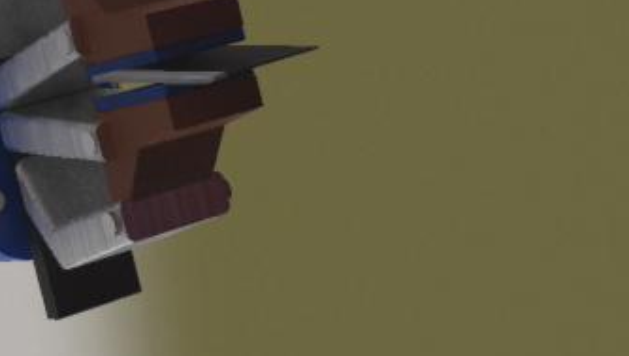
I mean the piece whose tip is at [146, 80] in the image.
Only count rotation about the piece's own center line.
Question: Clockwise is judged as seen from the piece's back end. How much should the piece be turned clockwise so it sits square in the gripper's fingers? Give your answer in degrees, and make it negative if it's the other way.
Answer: 14
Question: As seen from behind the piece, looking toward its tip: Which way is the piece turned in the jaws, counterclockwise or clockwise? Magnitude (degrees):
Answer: 14 degrees counterclockwise
